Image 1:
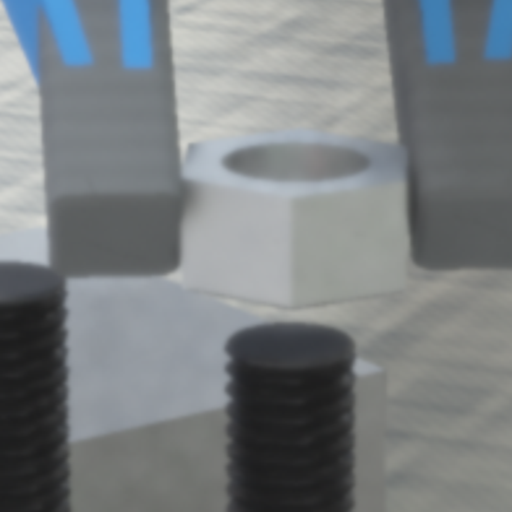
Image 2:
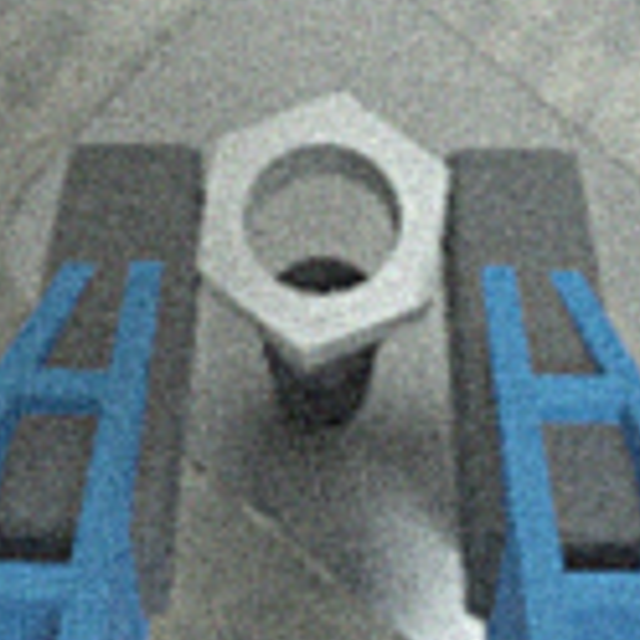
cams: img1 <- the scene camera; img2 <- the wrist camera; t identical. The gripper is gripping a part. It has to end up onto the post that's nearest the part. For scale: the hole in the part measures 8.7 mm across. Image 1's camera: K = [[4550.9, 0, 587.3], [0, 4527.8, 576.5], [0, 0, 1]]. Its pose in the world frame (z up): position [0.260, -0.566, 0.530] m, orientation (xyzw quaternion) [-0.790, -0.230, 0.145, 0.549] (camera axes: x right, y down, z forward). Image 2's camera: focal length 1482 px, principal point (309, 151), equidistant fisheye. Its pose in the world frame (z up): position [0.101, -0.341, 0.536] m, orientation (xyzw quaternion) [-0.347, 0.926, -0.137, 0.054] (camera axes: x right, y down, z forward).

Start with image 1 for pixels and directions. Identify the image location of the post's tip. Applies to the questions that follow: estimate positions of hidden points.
(290, 340)
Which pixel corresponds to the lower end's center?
(296, 274)
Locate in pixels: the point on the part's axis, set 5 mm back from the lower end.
(296, 191)
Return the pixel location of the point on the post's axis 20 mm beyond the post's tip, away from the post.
(290, 13)
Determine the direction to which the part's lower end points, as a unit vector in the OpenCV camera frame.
[-0.02, 0.93, 0.35]
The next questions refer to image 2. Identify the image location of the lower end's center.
(322, 246)
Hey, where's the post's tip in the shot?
(321, 315)
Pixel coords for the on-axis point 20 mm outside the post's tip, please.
(323, 240)
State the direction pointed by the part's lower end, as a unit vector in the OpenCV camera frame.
[0.01, 0.29, 0.96]
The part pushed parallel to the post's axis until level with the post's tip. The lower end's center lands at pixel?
(322, 265)
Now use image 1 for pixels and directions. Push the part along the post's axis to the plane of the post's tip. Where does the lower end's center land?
(295, 357)
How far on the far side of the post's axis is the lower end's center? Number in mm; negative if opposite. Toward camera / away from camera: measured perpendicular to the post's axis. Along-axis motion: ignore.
-3.2
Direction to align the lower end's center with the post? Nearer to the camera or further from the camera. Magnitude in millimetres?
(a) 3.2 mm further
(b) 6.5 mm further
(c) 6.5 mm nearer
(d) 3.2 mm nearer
a
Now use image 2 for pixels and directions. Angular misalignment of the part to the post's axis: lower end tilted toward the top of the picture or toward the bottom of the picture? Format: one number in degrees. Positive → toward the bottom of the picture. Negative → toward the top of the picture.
0
